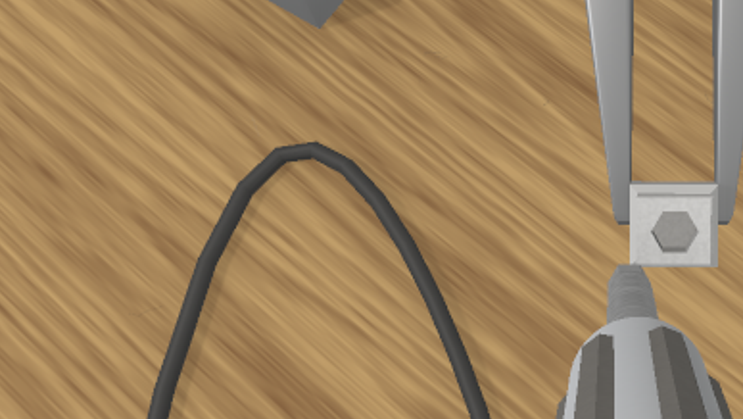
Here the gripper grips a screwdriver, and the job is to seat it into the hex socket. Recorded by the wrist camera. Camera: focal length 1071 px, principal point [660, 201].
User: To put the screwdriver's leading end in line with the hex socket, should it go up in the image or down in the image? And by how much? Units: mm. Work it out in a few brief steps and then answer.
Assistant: Tip at [629, 282], hex socket at [674, 231]
Gap along the axis ≈ 0.3 mm
Pushed straight in, it lands at [629, 281]
Its miss has a component of 49.9 px down in the image
Scale that way ≈ 5.94 px/mm
Offset = 49.9 / 5.94 = 8.4 mm
Final answer: 8.4 mm up
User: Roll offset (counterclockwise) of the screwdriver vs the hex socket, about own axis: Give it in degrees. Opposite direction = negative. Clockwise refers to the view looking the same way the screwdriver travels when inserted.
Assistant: 0
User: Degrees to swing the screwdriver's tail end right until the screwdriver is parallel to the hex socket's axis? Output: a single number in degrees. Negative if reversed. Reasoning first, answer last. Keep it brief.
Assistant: Tip at [629, 282]
50 mm back along its center line: [635, 352]
If it were straight, that would be at [618, 339]
The difference has a component of 16.9 px right
At about 8.26 px/mm, that's 16.9 / 8.26 = 2.0 mm
Its tail end leans asin(2.0 / 50) = 2° that way, so its tip points left
Final answer: -2
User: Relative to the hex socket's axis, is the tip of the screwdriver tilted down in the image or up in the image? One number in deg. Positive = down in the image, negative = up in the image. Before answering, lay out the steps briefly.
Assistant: Tip at [629, 282]
50 mm back along its center line: [635, 352]
If it were straight, that would be at [618, 339]
The difference has a component of 12.9 px down in the image
At about 8.18 px/mm, that's 12.9 / 8.18 = 1.6 mm
Its tail end leans asin(1.6 / 50) = 2° that way, so its tip points up in the image
Final answer: -2
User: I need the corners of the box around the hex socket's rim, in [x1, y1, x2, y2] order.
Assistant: [652, 211, 697, 252]
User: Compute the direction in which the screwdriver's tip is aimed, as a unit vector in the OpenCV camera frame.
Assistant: [-0.04, -0.10, 0.99]
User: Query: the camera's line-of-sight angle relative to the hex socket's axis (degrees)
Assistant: 5
